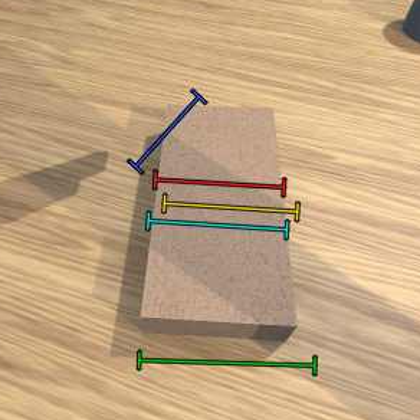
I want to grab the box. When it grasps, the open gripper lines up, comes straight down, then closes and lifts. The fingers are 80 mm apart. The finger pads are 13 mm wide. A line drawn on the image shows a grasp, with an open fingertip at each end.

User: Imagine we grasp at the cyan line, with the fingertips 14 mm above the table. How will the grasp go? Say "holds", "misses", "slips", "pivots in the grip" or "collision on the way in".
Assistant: holds
